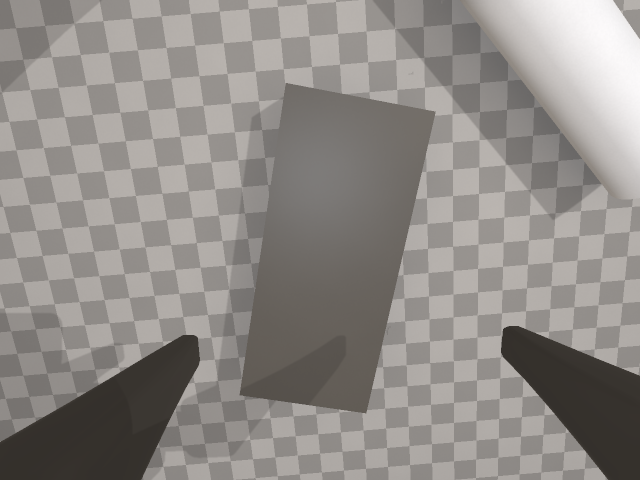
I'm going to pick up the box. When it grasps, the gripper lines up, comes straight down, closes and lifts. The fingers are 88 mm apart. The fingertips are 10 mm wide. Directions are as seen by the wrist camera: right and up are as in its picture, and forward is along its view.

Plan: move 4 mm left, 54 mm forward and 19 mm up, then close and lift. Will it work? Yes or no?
No
